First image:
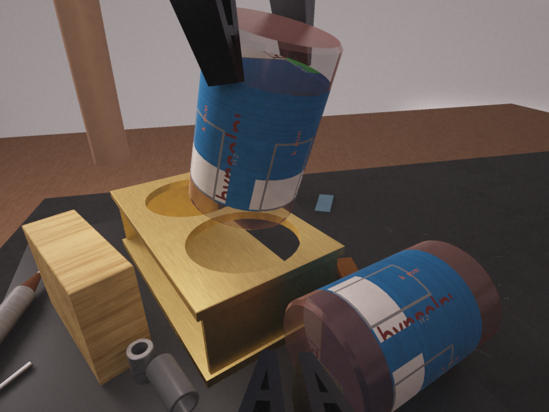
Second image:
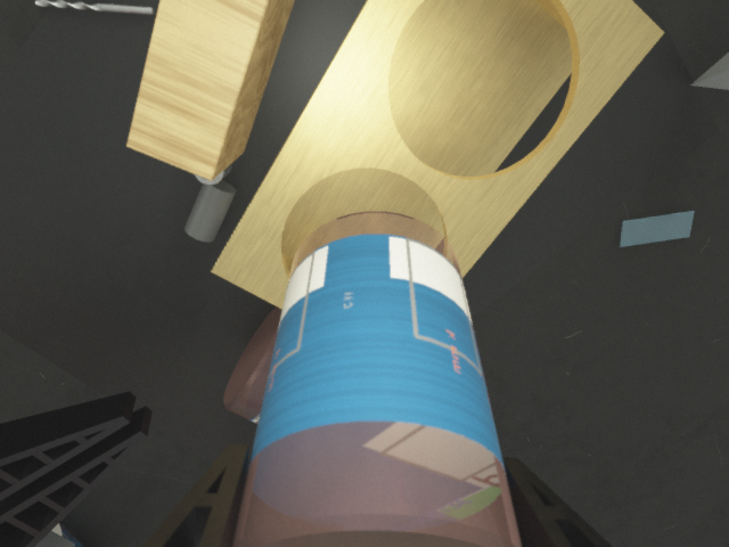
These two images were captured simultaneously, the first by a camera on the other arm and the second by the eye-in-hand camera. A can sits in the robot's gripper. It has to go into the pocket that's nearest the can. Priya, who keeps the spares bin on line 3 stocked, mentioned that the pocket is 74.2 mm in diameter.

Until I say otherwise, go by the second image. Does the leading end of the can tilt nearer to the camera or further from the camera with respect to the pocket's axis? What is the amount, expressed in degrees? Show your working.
If it were straight, the can would be seen about 26° from end-on
It's seen about 42° from end-on
Its tail end leans 42 - 26 = 16° further from the camera, so its leading end points nearer to the camera
=> nearer, 16 degrees

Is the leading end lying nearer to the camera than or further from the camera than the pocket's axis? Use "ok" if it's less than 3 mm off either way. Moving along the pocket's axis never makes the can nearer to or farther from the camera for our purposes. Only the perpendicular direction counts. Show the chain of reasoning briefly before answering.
The second image: leading end at (375, 277), pocket at (365, 251)
The first image: leading end at (241, 197), pocket at (243, 238)
Let g be the gap along the axis, d the offset away from the second image's camera, and s the offset to the right in the second image
s ≈ 2.3 mm
In the second image it looks 10.6 mm out along the axis: 0.38 g + 0.92 d - 0.01 s = 10.6
In the first image it looks 25.3 mm out along the axis: 0.85 g - 0.17 d + 0.49 s = 25.3
Solving: g = 28.4 mm, d = -0.2 mm
=> ok

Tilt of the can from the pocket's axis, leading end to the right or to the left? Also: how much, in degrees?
right, 7 degrees
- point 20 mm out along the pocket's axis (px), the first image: (241, 210)
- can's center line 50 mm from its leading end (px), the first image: (257, 122)
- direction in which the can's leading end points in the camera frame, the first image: [-0.22, 0.78, 0.58]
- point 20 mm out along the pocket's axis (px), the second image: (367, 270)
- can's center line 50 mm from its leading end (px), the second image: (375, 389)
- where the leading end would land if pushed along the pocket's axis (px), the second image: (370, 250)
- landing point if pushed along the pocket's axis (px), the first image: (244, 236)
